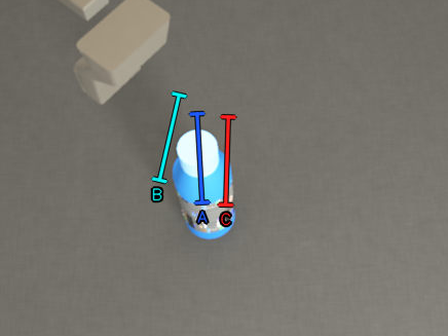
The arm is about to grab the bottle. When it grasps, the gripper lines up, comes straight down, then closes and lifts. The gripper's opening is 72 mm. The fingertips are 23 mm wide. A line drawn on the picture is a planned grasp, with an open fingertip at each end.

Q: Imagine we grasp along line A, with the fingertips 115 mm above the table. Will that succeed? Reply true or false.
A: true
